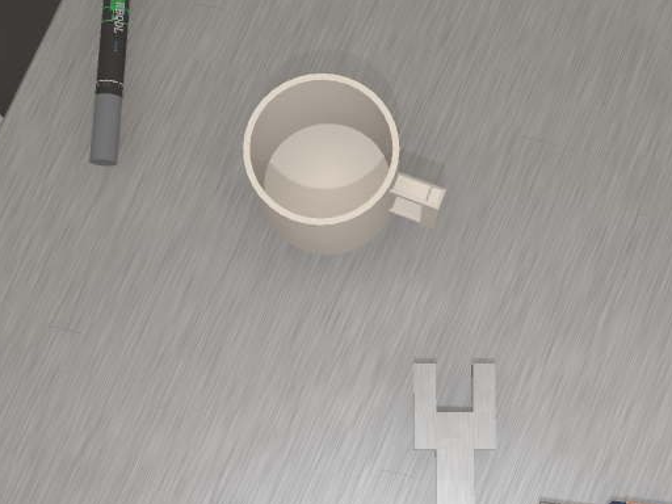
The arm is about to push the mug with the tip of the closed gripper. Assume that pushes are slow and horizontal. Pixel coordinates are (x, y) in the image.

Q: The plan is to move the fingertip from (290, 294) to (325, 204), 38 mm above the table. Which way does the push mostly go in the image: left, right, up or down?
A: up

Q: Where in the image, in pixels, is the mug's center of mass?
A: (335, 175)

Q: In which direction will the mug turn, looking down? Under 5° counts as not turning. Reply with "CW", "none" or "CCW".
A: none
